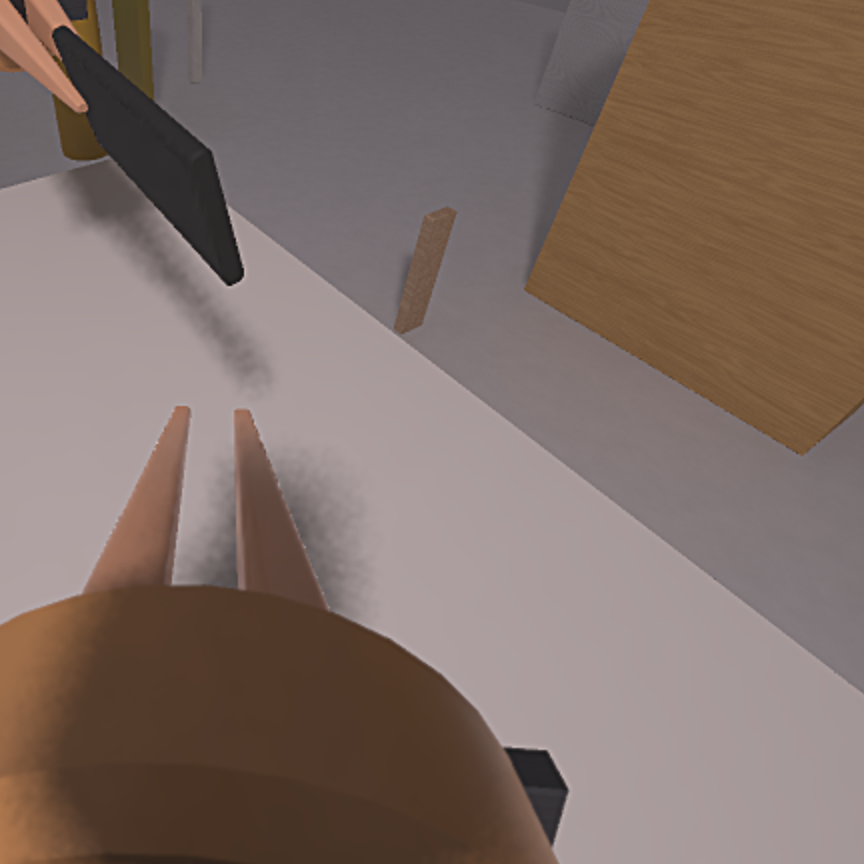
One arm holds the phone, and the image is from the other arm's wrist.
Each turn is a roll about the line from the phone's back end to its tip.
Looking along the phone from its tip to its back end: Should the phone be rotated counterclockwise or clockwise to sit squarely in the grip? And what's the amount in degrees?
16.8 deg clockwise

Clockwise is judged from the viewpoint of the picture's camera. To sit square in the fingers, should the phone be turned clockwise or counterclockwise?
Clockwise

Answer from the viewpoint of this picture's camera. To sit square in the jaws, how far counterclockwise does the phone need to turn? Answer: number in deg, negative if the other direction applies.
-16.8
